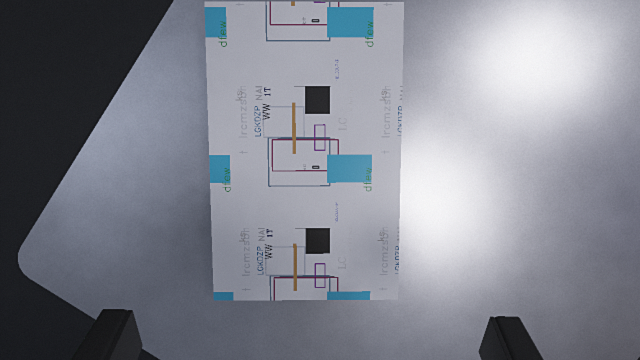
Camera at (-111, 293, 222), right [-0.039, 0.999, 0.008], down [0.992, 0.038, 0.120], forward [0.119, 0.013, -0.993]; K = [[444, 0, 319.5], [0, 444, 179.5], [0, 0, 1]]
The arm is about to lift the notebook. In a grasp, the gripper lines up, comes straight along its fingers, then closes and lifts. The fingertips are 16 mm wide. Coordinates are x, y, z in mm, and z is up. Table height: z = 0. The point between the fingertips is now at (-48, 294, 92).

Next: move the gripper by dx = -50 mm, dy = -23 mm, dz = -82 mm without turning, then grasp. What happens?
A finger hits the notebook on the way in.

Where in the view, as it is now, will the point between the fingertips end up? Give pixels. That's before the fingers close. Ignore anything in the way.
(268, 150)

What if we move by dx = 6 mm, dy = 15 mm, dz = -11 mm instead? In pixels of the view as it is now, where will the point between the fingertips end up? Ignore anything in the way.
(354, 333)

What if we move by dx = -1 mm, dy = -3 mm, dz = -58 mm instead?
(307, 267)
